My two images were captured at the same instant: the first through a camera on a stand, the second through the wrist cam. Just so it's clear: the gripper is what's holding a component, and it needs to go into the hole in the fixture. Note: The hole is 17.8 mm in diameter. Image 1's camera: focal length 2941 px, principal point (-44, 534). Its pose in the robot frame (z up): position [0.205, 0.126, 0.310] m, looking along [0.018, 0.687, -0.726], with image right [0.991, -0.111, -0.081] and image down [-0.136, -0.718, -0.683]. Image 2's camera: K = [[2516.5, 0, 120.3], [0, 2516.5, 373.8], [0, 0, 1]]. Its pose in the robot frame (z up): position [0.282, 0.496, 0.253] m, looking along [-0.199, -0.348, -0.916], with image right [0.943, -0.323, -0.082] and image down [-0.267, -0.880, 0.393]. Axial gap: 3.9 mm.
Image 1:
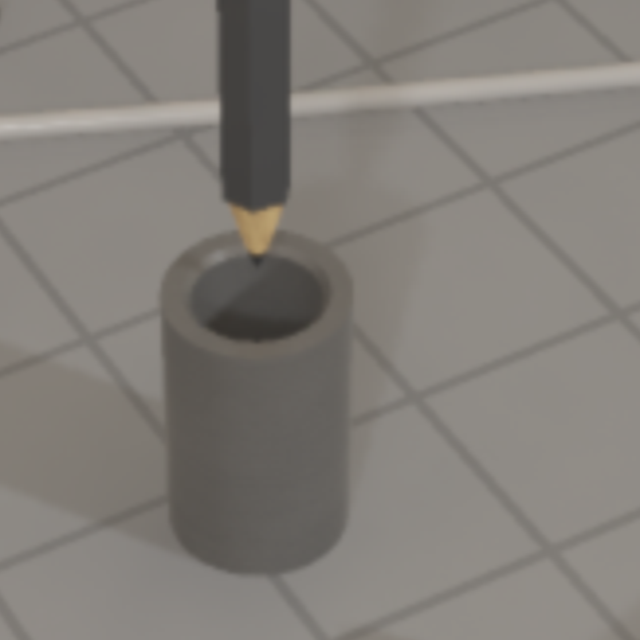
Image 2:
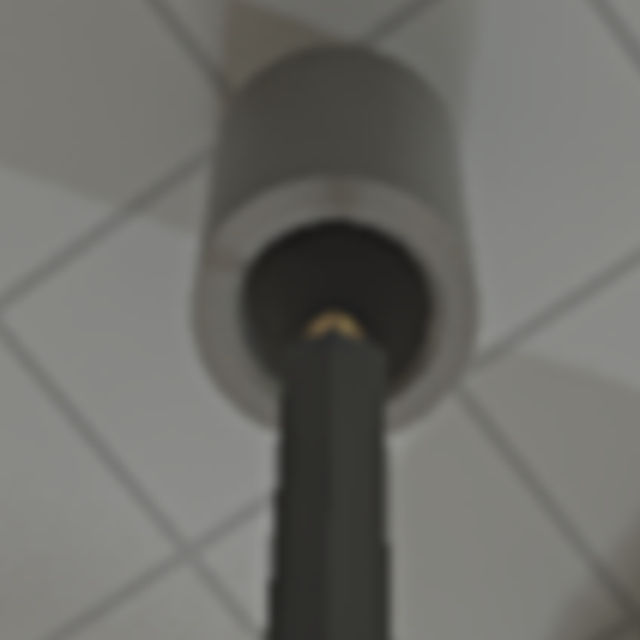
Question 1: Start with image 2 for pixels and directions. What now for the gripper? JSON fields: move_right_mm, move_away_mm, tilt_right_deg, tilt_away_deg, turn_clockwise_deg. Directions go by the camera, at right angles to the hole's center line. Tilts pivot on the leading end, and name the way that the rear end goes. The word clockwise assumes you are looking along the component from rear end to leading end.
{"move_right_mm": 0.0, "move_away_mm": 1.2, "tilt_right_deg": 0, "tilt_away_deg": 0, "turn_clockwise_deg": 0}
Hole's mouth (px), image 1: (256, 291)
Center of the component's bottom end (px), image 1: (257, 264)
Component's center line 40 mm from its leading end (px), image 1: (254, 23)
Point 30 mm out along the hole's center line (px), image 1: (254, 116)
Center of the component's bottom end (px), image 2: (334, 317)
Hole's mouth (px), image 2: (334, 314)
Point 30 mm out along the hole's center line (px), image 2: (332, 456)
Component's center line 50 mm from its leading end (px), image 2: (329, 587)
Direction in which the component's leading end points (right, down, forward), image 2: [0.08, -0.40, 0.91]
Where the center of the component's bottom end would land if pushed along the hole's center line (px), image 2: (334, 301)
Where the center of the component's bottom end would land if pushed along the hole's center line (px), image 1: (257, 285)
